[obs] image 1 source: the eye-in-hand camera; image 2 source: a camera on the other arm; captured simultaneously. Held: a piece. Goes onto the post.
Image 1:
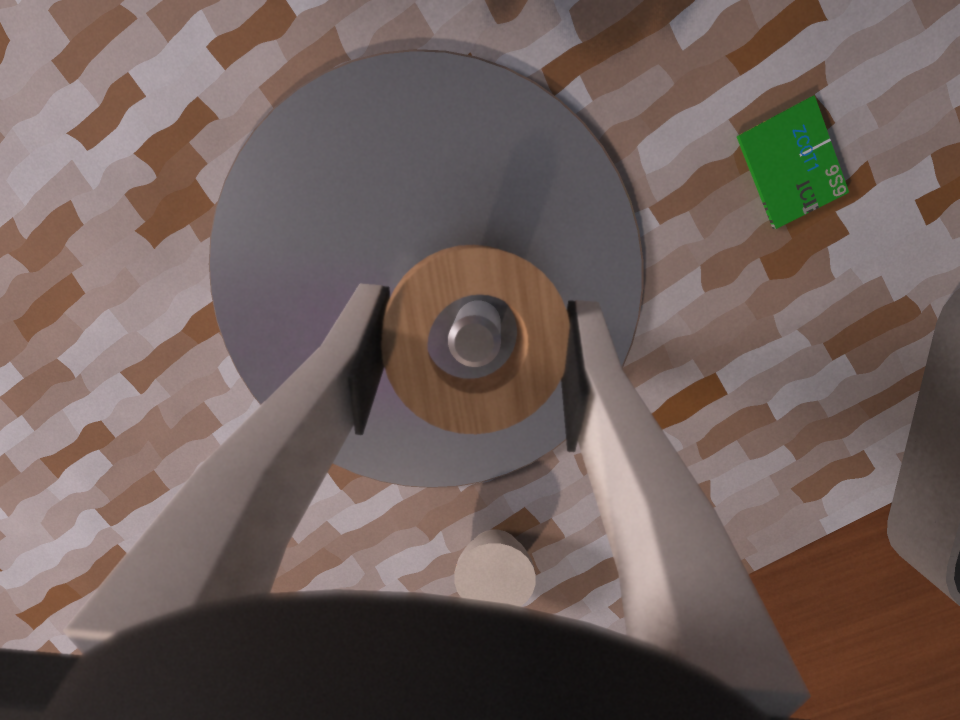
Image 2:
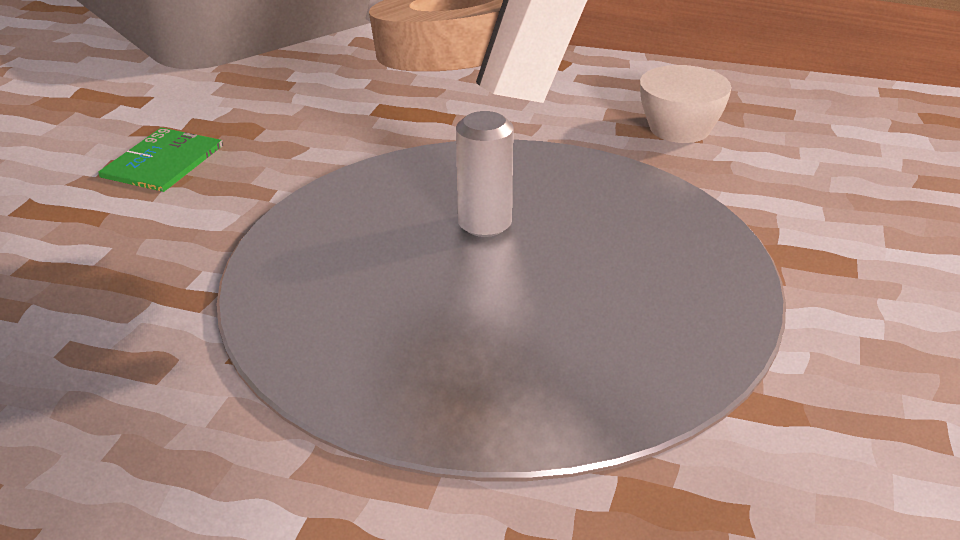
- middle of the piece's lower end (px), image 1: (471, 334)
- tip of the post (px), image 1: (474, 342)
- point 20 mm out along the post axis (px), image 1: (470, 360)
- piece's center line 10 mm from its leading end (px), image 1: (477, 343)
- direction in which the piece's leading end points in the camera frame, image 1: [-0.15, -0.26, 0.95]
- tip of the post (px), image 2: (484, 120)
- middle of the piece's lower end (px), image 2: (461, 47)
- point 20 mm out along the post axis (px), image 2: (484, 48)
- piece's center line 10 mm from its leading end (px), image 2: (455, 6)
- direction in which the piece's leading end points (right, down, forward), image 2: [0.12, 0.89, 0.44]
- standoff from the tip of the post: 22.2 mm
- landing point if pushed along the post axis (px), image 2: (462, 128)
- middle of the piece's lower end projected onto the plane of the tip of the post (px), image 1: (475, 317)
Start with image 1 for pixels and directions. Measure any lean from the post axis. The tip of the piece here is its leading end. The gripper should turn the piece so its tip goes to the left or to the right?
So the tip goes to the right.
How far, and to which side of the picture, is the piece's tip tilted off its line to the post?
11° to the left
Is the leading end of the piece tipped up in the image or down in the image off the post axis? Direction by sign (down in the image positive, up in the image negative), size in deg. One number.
-1
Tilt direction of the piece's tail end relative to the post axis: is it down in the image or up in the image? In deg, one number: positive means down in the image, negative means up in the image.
1
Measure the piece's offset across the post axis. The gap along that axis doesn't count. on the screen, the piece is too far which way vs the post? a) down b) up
b
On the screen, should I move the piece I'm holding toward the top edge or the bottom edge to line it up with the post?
bottom
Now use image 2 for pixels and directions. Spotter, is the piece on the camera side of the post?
Yes
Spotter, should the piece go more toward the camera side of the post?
No
